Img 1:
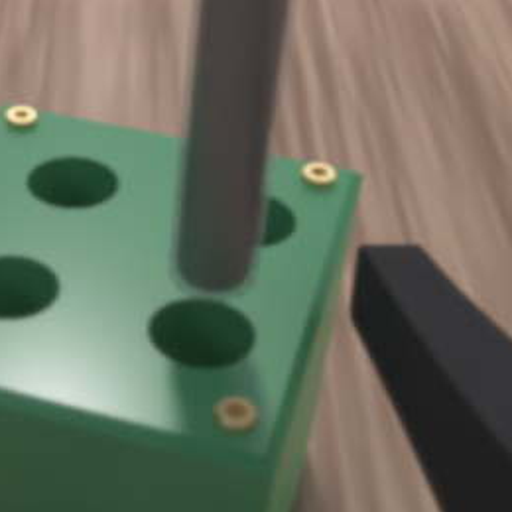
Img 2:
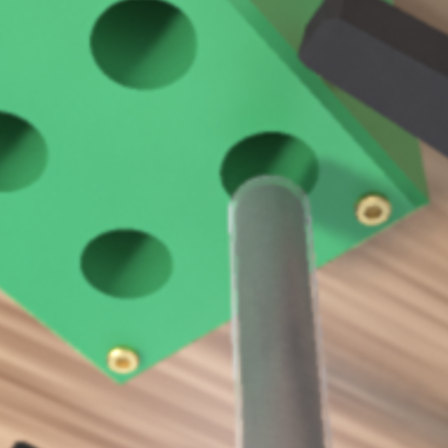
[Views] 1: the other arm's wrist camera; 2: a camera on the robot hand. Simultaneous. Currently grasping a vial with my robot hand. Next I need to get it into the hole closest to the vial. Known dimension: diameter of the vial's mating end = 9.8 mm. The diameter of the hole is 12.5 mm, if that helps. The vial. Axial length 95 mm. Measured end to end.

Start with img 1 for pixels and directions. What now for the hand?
It's lined up and straight, so push it straight in.
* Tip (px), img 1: [211, 277]
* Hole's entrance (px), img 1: [201, 332]
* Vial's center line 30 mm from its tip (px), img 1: [240, 36]
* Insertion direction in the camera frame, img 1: [0.01, 0.77, 0.64]
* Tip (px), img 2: [268, 204]
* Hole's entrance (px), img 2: [269, 172]
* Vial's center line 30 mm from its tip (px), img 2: [279, 382]
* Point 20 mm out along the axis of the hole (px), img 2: [276, 279]
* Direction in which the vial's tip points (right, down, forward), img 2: [0.00, -0.75, 0.67]
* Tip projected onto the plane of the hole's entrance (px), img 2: [266, 166]
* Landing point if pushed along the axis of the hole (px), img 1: [205, 327]
